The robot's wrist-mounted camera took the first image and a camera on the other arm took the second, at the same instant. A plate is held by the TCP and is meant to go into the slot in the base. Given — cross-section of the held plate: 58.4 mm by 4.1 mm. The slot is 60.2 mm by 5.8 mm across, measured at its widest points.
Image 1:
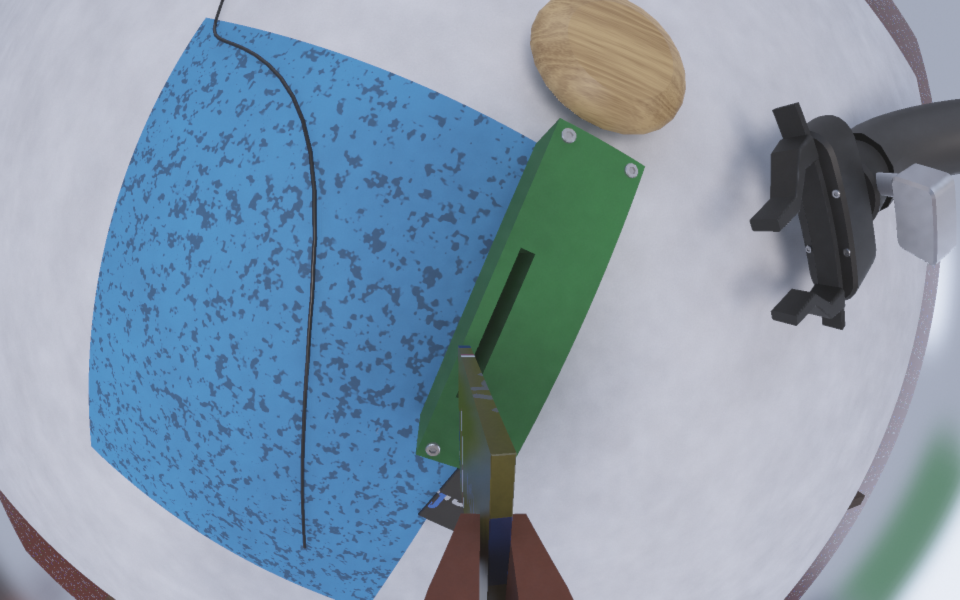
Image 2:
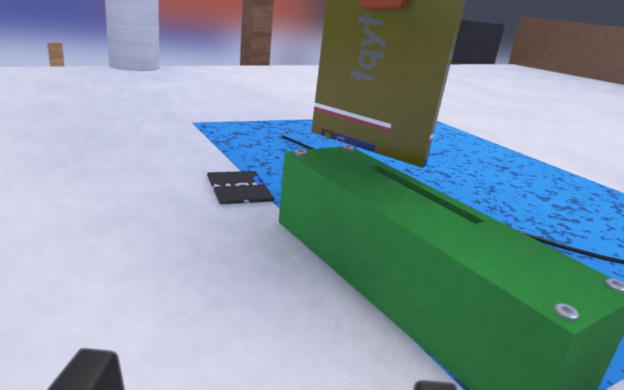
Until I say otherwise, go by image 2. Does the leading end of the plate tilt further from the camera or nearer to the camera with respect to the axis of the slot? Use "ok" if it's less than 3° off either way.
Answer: ok
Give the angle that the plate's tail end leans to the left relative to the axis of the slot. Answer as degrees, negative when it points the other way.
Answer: -1
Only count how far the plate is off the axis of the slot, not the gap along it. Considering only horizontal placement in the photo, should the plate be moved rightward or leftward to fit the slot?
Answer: It should be moved rightward.
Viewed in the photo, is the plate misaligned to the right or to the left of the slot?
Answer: Left
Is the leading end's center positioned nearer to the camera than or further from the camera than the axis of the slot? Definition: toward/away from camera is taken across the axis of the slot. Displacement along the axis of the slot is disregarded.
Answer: further
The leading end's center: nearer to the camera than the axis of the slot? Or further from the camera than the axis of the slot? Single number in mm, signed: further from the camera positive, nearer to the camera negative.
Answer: +23
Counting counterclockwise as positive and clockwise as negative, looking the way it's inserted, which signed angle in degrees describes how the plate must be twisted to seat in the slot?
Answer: -23°
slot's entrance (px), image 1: (494, 327)
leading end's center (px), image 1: (464, 422)
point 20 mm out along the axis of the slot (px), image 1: (503, 342)
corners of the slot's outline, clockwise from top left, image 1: (520, 247), (535, 254), (469, 402), (455, 397)
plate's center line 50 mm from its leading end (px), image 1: (483, 509)
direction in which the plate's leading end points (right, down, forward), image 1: [-0.13, -0.13, 0.98]
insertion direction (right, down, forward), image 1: [-0.10, -0.15, 0.98]
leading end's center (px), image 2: (365, 148)
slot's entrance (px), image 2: (421, 191)
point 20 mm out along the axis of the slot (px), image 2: (431, 145)
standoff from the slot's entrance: 7 mm
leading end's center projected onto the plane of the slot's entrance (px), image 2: (362, 163)
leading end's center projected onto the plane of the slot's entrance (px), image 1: (463, 413)
